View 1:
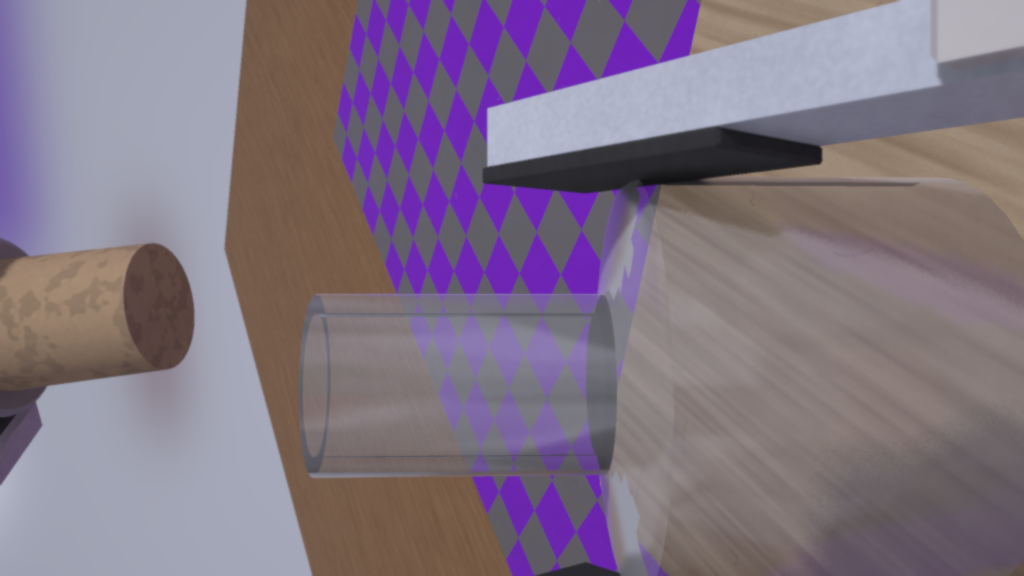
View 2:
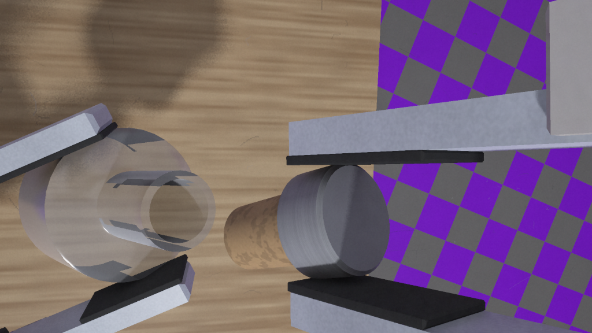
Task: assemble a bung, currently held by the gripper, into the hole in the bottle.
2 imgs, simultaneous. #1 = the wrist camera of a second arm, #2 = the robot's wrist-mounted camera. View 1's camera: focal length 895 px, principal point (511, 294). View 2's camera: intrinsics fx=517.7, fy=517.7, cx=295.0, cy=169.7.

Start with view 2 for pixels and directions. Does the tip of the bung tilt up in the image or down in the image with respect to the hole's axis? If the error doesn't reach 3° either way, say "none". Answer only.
down
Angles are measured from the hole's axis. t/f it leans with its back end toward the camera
false
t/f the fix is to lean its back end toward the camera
true
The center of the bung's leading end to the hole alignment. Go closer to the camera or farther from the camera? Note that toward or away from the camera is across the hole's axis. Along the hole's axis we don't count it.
closer
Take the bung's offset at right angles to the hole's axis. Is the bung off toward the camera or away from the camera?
away from the camera
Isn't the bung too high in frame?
No
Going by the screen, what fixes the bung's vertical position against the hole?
Bring it higher
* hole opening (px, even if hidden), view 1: (316, 384)
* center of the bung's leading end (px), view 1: (161, 306)
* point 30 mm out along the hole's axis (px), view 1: (90, 385)
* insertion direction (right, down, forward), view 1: [1.00, 0.00, 0.05]
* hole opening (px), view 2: (180, 211)
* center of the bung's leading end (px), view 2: (249, 237)
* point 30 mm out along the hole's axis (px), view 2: (232, 217)
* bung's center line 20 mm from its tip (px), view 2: (299, 227)
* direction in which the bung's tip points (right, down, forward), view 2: [-0.70, 0.21, 0.68]
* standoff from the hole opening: 22.5 mm
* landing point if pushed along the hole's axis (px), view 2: (209, 230)
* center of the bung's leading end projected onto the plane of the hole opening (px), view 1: (323, 306)
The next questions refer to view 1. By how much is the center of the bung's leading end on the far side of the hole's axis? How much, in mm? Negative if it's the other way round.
5.1
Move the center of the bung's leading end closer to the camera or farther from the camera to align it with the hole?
closer
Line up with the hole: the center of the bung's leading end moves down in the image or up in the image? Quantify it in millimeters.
10.9 mm down
